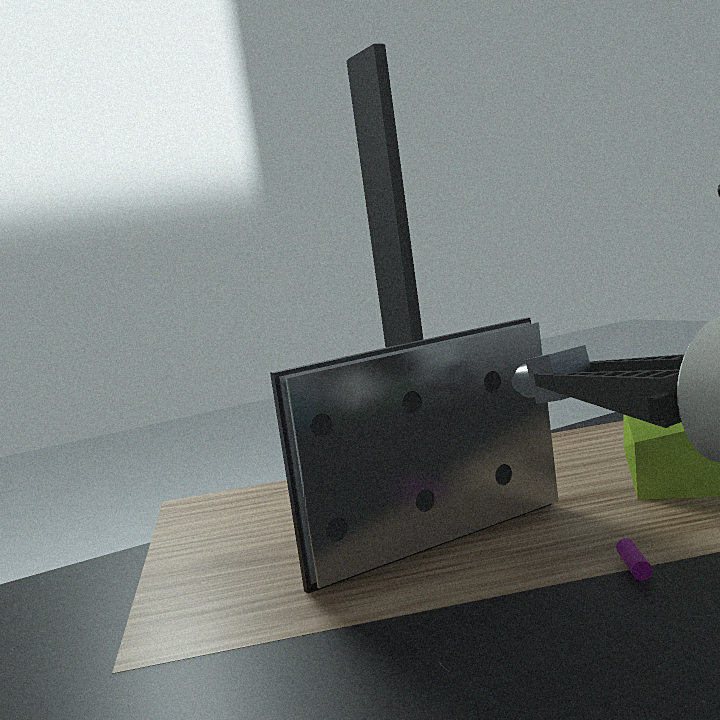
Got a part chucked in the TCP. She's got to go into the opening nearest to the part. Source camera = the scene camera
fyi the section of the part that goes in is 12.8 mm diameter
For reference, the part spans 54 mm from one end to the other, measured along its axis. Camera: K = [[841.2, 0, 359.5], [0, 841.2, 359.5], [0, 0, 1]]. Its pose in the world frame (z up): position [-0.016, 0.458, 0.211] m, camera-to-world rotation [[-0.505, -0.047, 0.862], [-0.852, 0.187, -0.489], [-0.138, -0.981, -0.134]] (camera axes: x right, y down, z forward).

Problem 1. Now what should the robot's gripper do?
Tilt the part's back end 10° down in the image and 5° away from the camera, pivoting on its tip. Shift the part 1.6 mm down in the image and 0.6 mm away from the camera. Then push it straight in.

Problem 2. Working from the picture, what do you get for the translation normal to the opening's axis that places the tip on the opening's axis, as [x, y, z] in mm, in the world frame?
[0.0, -0.2, -1.7]

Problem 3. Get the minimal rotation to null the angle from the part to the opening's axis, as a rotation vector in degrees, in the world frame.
[0, -11, 2]

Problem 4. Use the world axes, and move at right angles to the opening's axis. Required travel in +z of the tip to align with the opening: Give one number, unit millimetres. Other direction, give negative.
-1.7

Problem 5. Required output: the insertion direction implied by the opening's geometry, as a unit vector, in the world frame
[1.00, 0.00, 0.00]
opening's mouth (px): x=492, y=381
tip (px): x=519, y=382
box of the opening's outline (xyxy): [484, 371, 500, 391]
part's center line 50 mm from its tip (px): x=568, y=373
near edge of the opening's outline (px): x=484, y=381
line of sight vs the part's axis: 37°
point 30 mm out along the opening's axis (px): x=521, y=385
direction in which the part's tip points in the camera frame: [-0.44, 0.14, 0.89]
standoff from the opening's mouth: 28.0 mm
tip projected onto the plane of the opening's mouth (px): x=492, y=379
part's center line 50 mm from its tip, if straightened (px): x=573, y=388
